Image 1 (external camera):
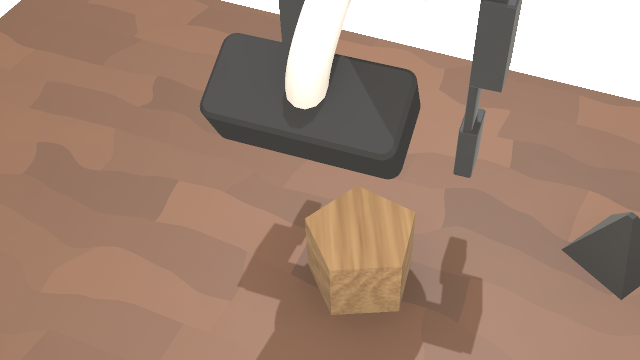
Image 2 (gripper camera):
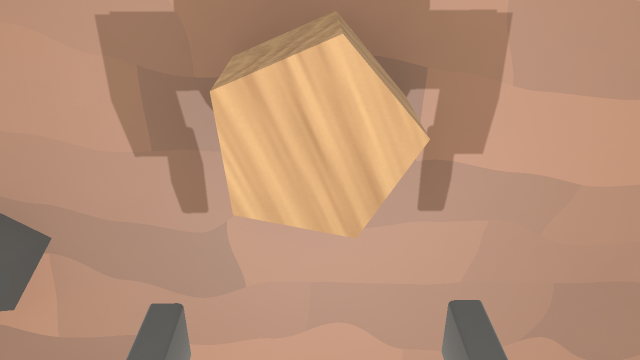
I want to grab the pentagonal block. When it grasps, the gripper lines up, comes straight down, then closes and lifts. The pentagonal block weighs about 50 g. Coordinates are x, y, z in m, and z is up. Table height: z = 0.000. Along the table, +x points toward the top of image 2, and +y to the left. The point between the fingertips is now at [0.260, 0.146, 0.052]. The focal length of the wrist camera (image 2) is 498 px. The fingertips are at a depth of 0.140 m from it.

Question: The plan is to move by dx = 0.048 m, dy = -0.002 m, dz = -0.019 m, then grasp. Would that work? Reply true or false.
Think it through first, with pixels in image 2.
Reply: Open fingertips: [189, 145] and [453, 143]
Their height above the table: 0.032 m
Way in: clear.
The fingers overlap it by 0.007 m from their tips.
Width at the pads: 0.054 m
Once gripped, the pads press on it head-on.
Weight: about 50 g
Center of mass: [314, 123], 0.002 m horizontally from the middle of where it's gripped
The pads can hold that.
Answer: true
